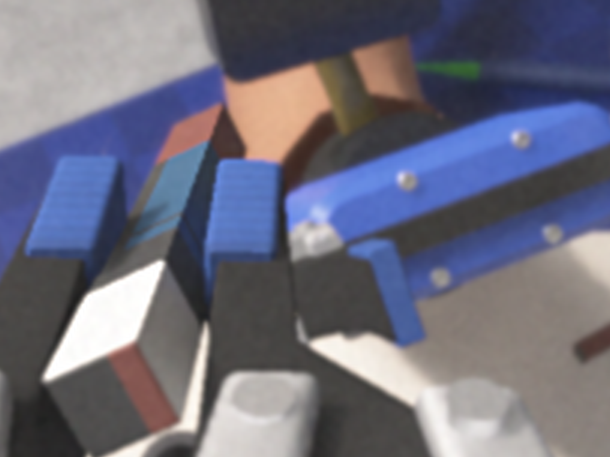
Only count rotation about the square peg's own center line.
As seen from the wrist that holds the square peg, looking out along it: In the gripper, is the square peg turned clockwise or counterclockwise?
Counterclockwise
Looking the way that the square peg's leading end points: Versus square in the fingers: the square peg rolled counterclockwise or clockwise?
Counterclockwise
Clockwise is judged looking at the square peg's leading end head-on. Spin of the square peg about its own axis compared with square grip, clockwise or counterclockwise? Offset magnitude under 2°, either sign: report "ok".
Clockwise
